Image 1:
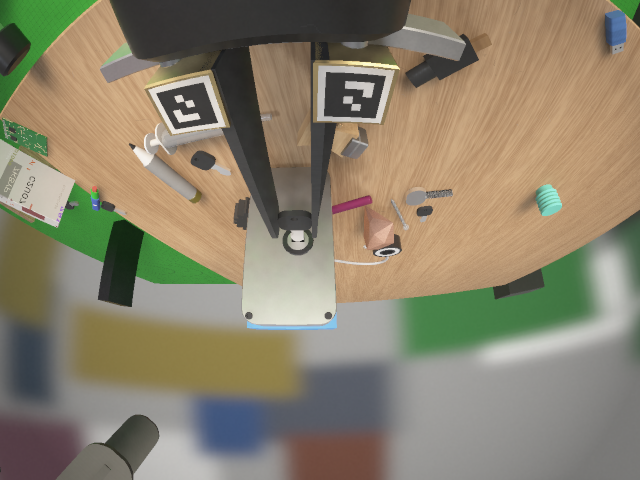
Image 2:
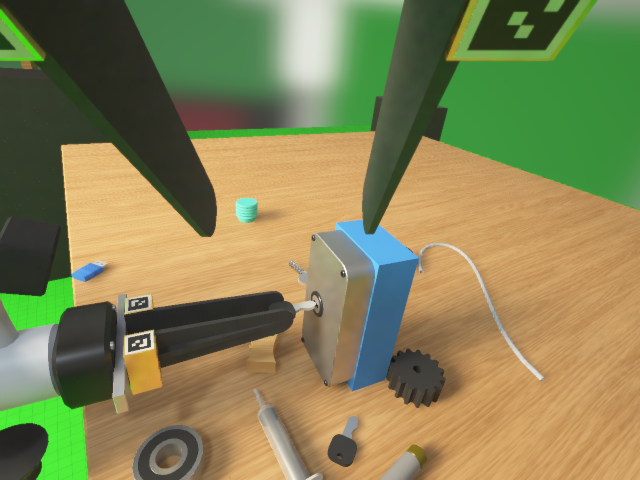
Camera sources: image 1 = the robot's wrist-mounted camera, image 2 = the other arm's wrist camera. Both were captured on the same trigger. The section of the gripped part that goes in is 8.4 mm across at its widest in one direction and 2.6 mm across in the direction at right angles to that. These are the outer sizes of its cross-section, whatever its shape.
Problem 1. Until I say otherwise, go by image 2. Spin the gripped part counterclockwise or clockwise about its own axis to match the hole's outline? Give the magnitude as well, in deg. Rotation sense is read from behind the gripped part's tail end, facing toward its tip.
0°
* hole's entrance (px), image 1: (297, 239)
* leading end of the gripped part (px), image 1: (297, 239)
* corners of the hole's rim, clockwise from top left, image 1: (291, 237), (304, 237), (304, 241), (291, 242)
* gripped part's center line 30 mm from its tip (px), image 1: (294, 219)
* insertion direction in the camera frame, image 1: [-0.02, 0.37, 0.93]
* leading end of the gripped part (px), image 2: (315, 304)
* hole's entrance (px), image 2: (315, 304)
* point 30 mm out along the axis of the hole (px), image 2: (280, 311)
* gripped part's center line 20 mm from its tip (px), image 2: (292, 309)
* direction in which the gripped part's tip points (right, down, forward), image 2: [0.90, -0.12, 0.41]
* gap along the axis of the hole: 0.3 mm
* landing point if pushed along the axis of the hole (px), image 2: (315, 304)
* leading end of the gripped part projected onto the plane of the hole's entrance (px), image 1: (297, 239)
